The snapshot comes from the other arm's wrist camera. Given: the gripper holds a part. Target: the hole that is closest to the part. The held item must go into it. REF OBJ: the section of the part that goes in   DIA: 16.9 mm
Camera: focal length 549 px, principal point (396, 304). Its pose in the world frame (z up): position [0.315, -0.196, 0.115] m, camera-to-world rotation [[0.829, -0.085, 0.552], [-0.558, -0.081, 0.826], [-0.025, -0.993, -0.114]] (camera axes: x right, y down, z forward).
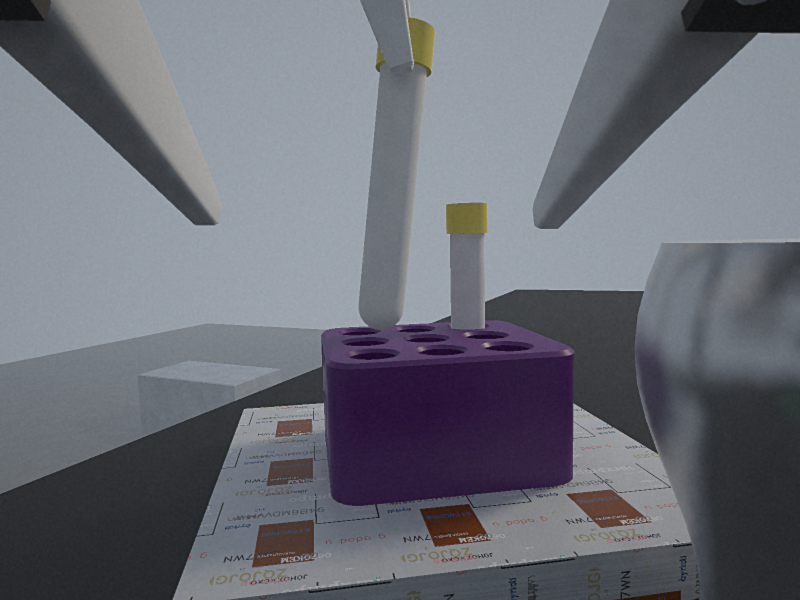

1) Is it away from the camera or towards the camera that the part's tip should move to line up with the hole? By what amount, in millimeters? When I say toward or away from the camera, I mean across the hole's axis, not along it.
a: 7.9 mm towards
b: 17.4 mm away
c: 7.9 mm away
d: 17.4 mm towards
c
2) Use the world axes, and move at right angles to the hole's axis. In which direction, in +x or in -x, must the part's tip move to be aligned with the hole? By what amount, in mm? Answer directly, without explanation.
+x, 1.9 mm
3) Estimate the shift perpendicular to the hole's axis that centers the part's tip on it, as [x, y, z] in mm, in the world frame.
[1.9, 8.1, 0.0]
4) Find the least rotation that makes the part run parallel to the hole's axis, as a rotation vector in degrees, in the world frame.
[-1, -7, 0]
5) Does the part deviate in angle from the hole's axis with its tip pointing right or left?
Left
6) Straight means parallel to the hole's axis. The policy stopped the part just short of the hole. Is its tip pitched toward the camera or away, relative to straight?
Its tip is pitched toward the camera.
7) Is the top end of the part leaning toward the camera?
No
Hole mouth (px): (372, 353)
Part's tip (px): (379, 329)
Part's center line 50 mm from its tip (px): (391, 193)
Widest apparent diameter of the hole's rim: 48 px
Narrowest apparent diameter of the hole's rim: 10 px
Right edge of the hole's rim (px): (396, 352)
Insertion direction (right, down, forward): [0.03, 0.99, 0.11]
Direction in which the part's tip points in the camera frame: [-0.10, 0.99, 0.06]
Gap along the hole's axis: 10.7 mm
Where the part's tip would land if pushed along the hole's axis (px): (379, 357)
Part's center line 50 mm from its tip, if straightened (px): (375, 192)
